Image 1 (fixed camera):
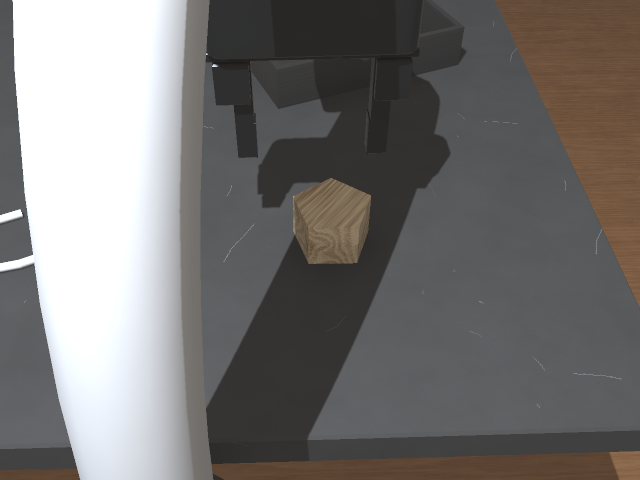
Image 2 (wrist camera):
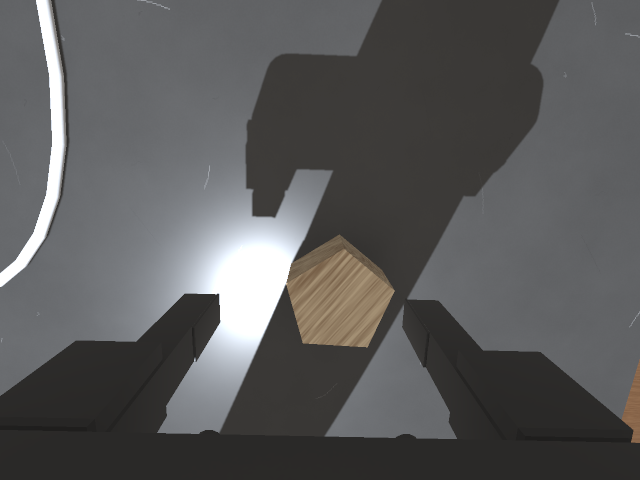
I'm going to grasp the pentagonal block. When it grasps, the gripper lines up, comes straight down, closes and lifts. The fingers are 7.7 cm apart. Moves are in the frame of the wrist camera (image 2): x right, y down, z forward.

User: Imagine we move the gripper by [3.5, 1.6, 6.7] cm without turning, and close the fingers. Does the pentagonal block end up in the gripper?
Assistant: No.

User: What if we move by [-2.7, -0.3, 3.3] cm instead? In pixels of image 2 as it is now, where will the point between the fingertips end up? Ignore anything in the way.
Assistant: [260, 290]

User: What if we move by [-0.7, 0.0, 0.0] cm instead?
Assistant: [294, 310]

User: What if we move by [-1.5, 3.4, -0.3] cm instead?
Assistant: [276, 395]

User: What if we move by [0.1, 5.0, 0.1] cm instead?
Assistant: [314, 428]
